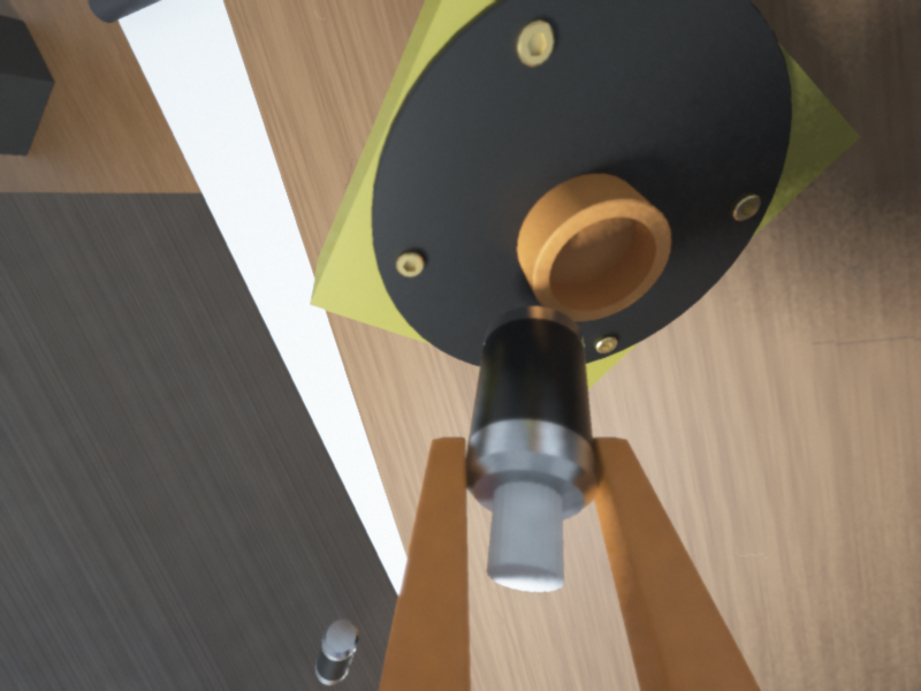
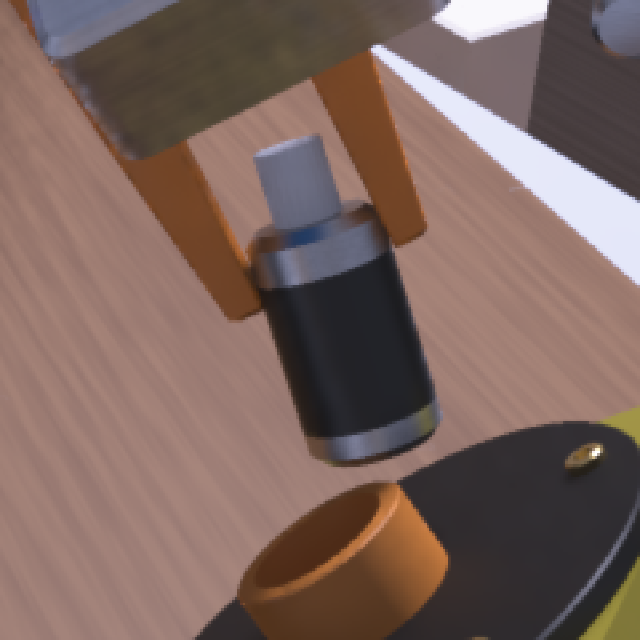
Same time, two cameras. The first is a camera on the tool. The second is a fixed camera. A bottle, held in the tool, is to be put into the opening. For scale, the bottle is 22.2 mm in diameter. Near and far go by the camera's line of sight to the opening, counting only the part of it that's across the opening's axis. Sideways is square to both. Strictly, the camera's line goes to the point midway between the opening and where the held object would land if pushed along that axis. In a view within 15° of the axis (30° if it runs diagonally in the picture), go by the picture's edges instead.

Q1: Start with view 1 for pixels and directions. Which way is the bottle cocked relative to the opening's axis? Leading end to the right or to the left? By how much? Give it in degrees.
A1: right, 16°

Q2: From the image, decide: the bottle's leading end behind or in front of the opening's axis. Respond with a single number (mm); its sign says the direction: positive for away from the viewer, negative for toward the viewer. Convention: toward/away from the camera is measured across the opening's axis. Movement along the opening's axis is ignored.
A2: 6.2

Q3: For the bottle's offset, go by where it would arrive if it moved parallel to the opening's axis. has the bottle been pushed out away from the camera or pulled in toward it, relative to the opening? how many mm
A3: pushed out away from the camera, 6.2 mm

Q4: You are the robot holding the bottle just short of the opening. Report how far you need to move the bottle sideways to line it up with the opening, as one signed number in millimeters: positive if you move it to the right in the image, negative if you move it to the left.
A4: +20.3 mm

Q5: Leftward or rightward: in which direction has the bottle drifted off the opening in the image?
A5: Leftward
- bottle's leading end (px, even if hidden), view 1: (533, 338)
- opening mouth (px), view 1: (602, 268)
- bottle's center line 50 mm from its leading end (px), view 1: (524, 573)
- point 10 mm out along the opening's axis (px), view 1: (622, 295)
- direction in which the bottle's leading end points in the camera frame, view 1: [0.16, -0.68, 0.71]
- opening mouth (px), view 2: (316, 540)
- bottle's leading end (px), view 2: (379, 444)
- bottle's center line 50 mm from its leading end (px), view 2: (287, 149)
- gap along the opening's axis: 2.9 mm
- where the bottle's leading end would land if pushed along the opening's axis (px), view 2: (389, 458)
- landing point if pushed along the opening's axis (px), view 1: (529, 330)

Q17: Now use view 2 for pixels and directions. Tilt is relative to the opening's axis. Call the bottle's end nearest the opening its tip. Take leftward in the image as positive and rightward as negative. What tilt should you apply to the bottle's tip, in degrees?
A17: -17°
